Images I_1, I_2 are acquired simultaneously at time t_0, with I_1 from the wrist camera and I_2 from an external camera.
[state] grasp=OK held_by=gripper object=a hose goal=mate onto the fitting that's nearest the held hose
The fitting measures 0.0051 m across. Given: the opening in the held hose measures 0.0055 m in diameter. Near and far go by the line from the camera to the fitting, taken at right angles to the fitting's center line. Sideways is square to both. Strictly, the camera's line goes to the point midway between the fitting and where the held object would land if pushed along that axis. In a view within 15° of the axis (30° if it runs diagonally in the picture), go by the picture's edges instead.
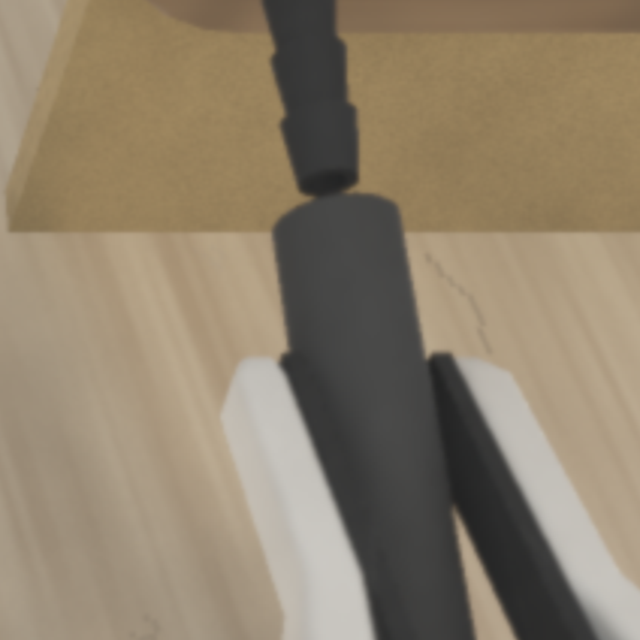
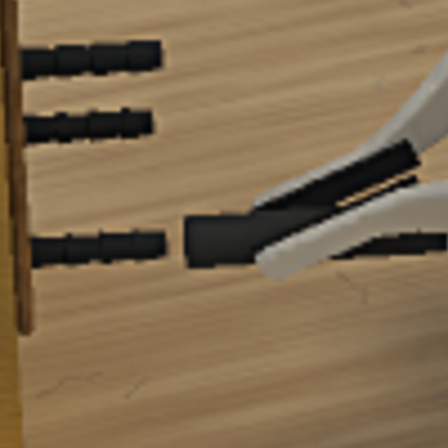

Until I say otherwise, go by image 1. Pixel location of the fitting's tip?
[328, 183]

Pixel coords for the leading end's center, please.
[334, 219]

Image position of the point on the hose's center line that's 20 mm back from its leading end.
[379, 503]

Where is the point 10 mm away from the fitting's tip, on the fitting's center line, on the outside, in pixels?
[349, 316]

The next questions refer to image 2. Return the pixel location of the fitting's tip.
[166, 244]

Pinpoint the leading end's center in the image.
[184, 242]

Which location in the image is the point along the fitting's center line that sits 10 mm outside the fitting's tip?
[231, 239]

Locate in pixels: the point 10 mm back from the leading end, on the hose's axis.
[249, 238]

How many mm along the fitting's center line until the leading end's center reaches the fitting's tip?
2.8 mm

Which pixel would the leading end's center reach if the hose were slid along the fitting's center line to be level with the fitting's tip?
[166, 244]

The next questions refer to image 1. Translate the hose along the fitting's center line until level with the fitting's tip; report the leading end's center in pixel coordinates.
[328, 183]

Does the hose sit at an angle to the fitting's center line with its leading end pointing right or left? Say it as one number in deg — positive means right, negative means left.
0.0

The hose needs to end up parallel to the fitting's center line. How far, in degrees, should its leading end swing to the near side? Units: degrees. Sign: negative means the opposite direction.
0.0

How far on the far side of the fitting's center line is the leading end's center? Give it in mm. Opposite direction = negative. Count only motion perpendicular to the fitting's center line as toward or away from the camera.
0.0

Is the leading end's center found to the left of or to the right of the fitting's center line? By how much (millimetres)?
0.0 mm

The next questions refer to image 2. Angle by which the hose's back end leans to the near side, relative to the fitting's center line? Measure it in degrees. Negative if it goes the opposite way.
0.0

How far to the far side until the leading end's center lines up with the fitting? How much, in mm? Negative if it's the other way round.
0.0
